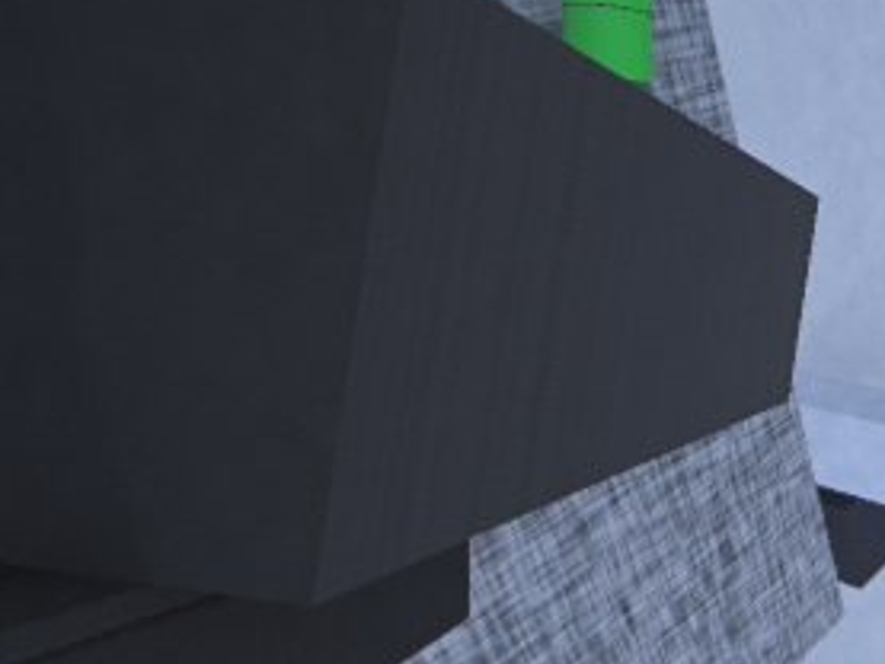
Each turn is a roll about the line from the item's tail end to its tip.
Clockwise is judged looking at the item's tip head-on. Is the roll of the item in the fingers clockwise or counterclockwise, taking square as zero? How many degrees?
Counterclockwise, 9°
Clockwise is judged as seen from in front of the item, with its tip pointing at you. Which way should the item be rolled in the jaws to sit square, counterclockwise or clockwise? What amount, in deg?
Clockwise, 9°
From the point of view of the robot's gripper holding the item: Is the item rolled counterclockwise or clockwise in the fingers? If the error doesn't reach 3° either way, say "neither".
Clockwise
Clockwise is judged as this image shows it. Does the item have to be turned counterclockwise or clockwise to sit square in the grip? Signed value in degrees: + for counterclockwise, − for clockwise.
9
